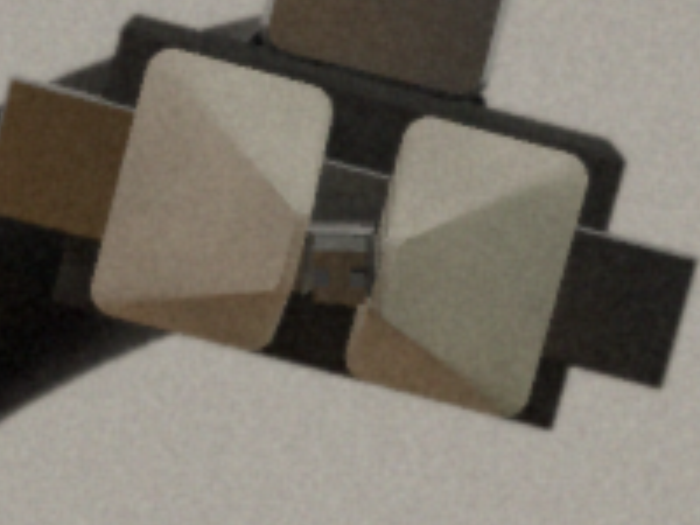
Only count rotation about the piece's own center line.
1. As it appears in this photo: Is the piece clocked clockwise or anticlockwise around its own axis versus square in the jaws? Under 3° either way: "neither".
Anticlockwise
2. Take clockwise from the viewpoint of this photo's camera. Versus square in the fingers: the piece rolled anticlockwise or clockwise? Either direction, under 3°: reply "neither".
Anticlockwise
